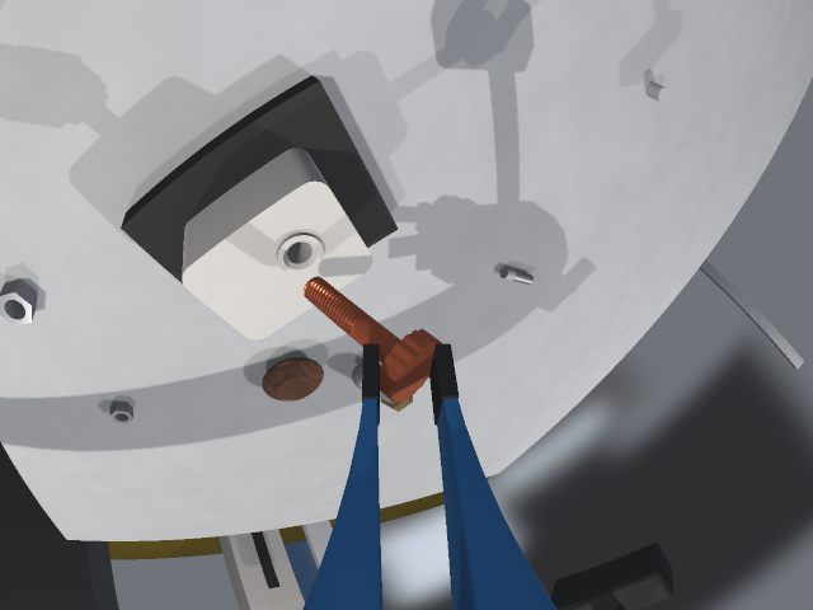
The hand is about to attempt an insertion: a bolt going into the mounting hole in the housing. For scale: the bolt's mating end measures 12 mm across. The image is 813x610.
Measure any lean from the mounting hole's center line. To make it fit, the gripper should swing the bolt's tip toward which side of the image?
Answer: Right

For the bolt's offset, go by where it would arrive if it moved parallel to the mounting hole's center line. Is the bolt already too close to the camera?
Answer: No

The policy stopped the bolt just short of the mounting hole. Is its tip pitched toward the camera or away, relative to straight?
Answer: Its tip is pitched toward the camera.
